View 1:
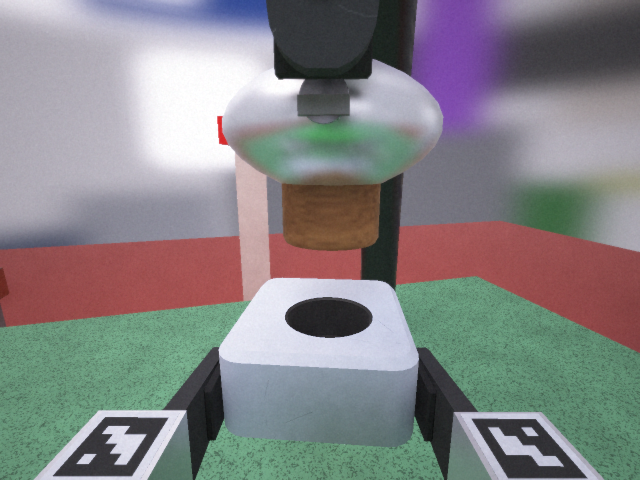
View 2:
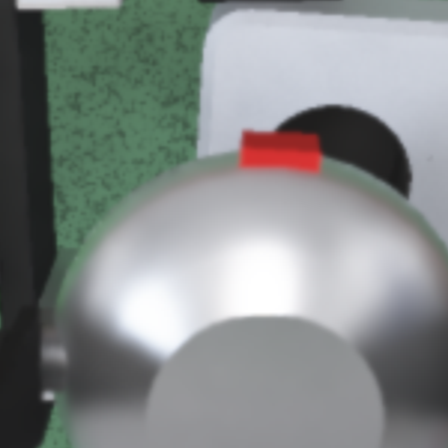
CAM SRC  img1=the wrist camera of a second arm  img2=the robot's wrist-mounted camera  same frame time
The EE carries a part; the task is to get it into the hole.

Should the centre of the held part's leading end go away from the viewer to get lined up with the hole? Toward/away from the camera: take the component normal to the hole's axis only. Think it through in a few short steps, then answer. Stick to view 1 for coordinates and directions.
View 1: tip at (330, 239), hole at (328, 314)
View 2: tip at (263, 252), hole at (332, 180)
Let g be the gap along the axis, d the offset away from view 1's camera, and s the offset to the right in view 1
s ≈ 0.3 mm
In view 1 it looks 17.8 mm out along the axis: 0.89 g + 0.45 d = 17.8
In view 2 it looks -11.1 mm across the axis (right is positive): 0.98 d - 0.21 s = -11.1
Solving: g = 25.7 mm, d = -11.3 mm
Answer: Yes
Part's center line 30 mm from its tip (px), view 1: (331, 106)
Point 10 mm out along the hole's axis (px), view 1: (328, 282)
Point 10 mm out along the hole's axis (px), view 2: (337, 205)
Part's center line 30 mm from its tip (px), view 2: (264, 380)
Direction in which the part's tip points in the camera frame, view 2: [-0.01, -0.19, 0.98]
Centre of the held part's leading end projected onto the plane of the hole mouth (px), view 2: (262, 181)
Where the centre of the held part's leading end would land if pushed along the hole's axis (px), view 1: (329, 334)
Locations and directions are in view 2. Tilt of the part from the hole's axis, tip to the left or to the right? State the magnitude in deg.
0 deg
